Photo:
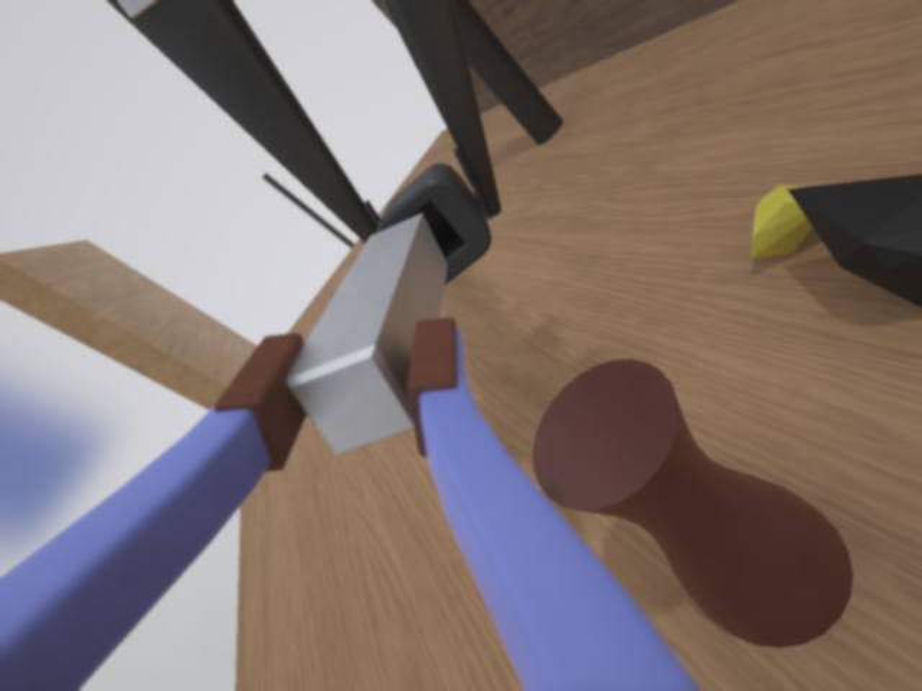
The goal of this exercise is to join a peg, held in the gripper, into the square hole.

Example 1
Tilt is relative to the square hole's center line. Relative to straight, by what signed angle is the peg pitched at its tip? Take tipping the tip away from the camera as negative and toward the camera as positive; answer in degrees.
+3°

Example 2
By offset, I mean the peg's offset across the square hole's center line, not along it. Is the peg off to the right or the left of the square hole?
It's off to the left.

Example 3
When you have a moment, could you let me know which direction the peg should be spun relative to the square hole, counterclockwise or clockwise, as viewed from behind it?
Counterclockwise

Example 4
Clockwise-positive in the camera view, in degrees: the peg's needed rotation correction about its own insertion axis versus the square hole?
-15°

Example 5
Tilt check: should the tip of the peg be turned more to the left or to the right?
left

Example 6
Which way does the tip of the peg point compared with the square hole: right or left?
Right

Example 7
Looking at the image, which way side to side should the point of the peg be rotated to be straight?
Left

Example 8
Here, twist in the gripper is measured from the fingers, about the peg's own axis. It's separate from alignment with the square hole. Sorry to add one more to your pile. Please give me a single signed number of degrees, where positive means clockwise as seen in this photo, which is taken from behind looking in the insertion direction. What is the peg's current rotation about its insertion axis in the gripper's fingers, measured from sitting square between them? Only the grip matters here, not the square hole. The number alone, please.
-18

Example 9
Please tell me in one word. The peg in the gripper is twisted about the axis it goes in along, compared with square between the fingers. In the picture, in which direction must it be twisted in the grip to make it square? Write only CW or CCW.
CW
